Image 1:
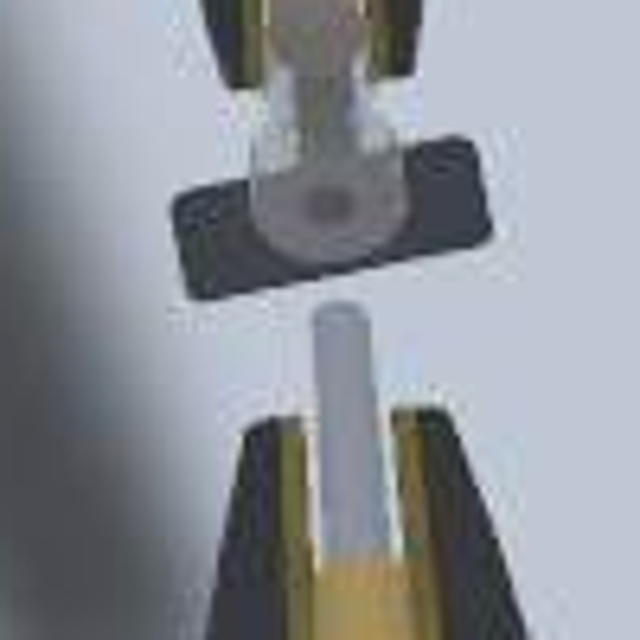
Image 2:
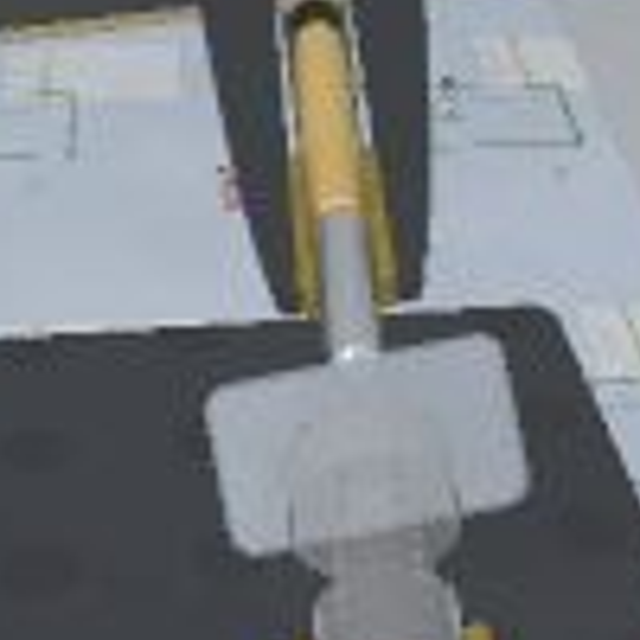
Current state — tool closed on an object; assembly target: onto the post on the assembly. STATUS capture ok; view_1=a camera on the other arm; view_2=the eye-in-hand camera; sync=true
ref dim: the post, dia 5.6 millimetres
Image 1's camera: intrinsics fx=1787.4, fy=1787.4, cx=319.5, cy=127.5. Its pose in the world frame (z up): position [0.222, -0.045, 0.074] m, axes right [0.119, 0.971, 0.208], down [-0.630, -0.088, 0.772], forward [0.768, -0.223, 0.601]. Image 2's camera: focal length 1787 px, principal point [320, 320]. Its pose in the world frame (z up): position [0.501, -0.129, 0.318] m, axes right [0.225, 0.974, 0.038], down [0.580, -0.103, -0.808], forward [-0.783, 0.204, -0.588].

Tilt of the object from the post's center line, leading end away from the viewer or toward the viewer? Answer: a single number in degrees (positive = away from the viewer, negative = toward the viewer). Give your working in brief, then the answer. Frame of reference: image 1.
Leading end at [328, 205]
30 mm back along its center line: [316, 50]
If it were straight, that would be at [316, 50]
The difference has a component of 0.0 px toward the viewer
At about 6.63 px/mm, that's 0.0 / 6.63 = 0.0 mm
Its tail end leans asin(0.0 / 30) = 0° that way
=> 0
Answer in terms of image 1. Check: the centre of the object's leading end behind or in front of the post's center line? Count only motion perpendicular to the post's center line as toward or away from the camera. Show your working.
Leading end at [328, 205], post at [339, 316]
Gap along the axis ≈ 27.3 mm
Pushed straight on, it lands at [342, 384]
Its miss has a component of 67.7 px away from the viewer
Scale that way ≈ 7.41 px/mm
Offset = 67.7 / 7.41 = 9.1 mm
=> Behind
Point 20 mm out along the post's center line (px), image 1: [329, 183]
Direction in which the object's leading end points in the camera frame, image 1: [0.05, 0.61, -0.79]
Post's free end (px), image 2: [358, 369]
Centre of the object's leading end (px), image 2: [367, 463]
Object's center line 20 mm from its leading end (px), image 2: [385, 604]
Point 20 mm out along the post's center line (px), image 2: [372, 482]
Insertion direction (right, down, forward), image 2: [-0.06, -0.59, 0.81]
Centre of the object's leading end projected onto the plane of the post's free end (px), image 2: [348, 307]
